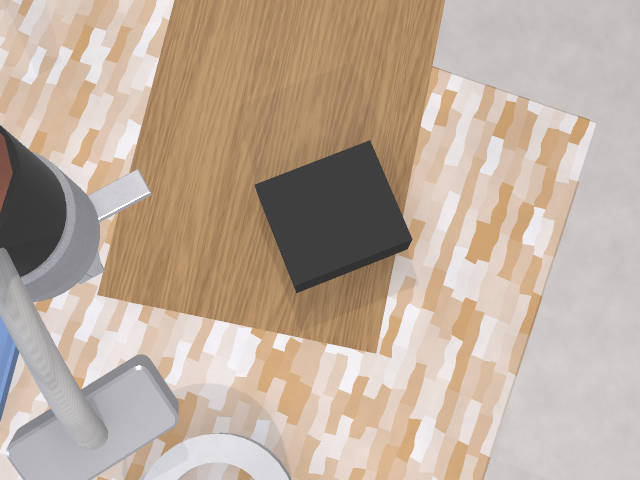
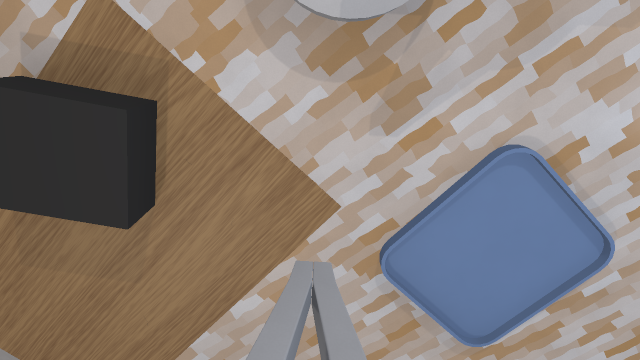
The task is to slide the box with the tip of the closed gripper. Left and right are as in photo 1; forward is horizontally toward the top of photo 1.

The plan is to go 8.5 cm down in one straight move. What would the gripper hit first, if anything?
Nothing
